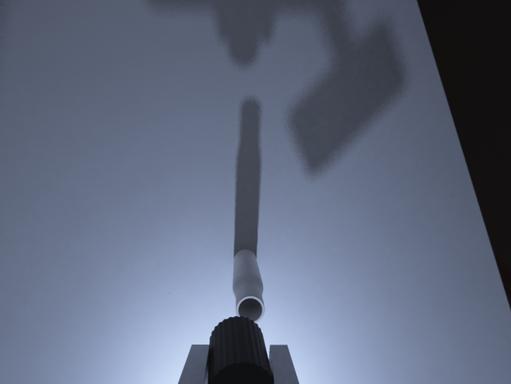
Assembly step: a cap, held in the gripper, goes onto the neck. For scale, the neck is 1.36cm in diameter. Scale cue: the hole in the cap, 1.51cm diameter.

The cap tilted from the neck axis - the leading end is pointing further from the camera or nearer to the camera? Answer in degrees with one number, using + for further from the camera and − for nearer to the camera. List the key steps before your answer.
If it were straight, the cap would be seen about 25° from end-on
It's seen about 33° from end-on
Its rear end leans 33 - 25 = 8° further from the camera, so its leading end points nearer to the camera
Final answer: -8

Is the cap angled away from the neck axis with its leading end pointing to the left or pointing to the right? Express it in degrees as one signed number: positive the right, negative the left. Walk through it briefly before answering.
Leading end at [236, 341]
20 mm back along its center line: [240, 379]
If it were straight, that would be at [236, 371]
The difference has a component of 3.4 px to the right
At about 3.26 px/mm, that's 3.4 / 3.26 = 1.0 mm
Its rear end leans asin(1.0 / 20) = 3° that way, so its leading end points to the left
Final answer: -3

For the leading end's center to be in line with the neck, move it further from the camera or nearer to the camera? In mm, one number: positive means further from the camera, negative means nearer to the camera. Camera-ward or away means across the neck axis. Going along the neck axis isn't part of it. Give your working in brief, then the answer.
Leading end at [236, 341], neck at [250, 310]
Gap along the axis ≈ 31.4 mm
Pushed straight on, it lands at [236, 309]
Its miss has a component of 1.8 px nearer to the camera
Scale that way ≈ 2.15 px/mm
Offset = 1.8 / 2.15 = 0.8 mm
Final answer: 0.8

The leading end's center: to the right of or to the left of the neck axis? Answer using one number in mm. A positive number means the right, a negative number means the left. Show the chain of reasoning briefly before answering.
Leading end at [236, 341], neck at [250, 310]
Gap along the axis ≈ 31.4 mm
Pushed straight on, it lands at [236, 309]
Its miss has a component of 13.6 px to the left
Scale that way ≈ 2.17 px/mm
Offset = 13.6 / 2.17 = 6.3 mm
Final answer: -6.3

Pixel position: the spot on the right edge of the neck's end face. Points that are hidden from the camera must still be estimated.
[264, 309]

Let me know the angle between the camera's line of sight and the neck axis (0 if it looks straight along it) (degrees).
21°

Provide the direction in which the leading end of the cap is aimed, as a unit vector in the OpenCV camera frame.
[-0.11, -0.15, 0.98]
